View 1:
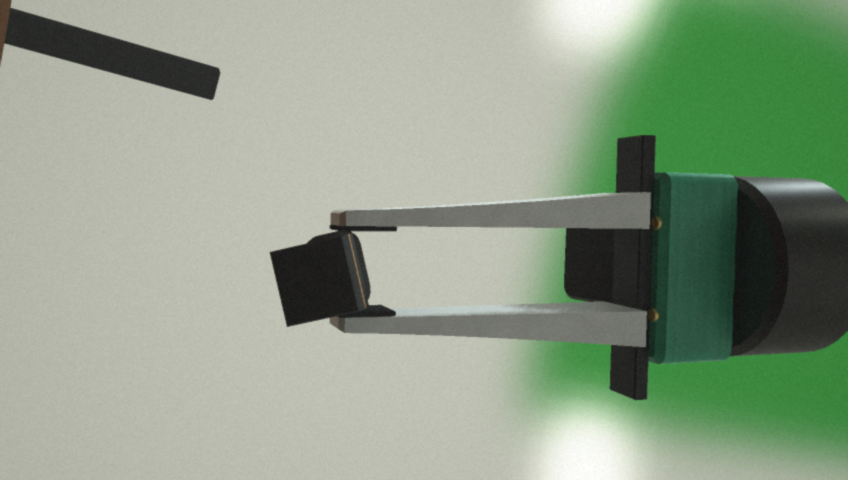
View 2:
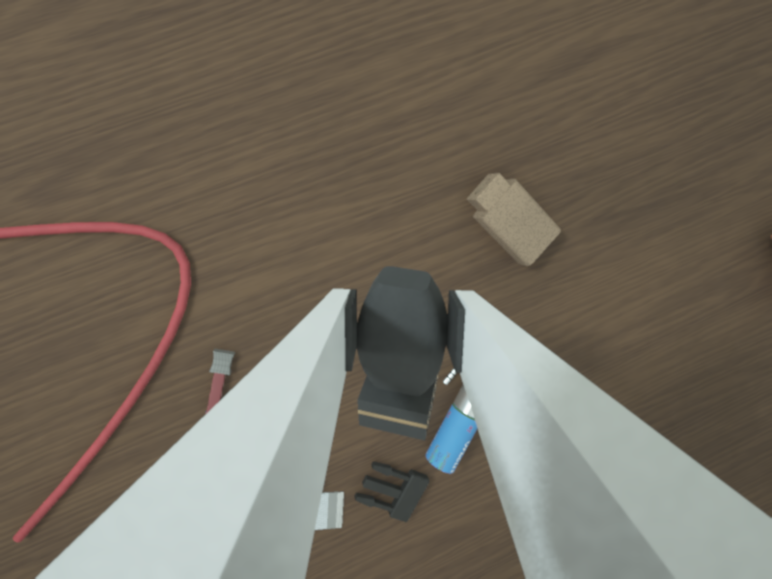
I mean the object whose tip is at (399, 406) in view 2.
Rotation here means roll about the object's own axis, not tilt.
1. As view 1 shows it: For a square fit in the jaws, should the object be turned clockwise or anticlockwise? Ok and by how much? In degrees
14° clockwise
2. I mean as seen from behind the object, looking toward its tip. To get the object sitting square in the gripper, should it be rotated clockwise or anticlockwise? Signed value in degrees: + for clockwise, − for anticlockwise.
-14
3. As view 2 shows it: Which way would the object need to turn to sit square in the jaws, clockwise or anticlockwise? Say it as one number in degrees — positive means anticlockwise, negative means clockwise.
14
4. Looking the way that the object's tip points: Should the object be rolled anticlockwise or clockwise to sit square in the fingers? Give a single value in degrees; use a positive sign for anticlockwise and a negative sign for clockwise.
14
